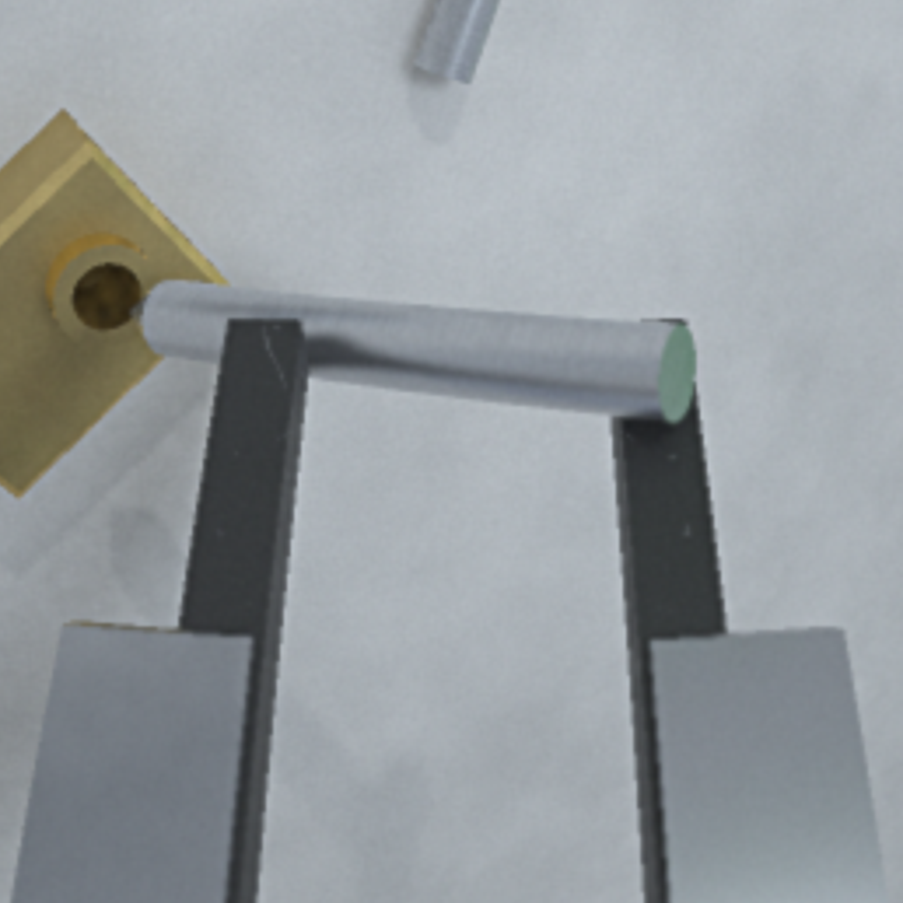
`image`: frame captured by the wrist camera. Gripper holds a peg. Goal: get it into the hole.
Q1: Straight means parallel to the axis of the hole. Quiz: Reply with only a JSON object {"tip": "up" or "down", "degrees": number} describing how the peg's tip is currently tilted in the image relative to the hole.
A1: {"tip": "down", "degrees": 9}
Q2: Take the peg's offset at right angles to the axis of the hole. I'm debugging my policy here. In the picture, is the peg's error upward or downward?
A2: Upward
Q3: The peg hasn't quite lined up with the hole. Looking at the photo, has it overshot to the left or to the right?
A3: It has overshot to the right.
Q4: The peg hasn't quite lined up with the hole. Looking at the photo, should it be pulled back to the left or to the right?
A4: It should be pulled back to the left.
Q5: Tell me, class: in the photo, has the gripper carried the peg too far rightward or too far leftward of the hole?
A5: It has carried it too far rightward.
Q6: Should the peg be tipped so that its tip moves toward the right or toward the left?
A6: Its tip should move toward the right.
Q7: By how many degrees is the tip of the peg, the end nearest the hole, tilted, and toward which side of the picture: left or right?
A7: 30° to the left
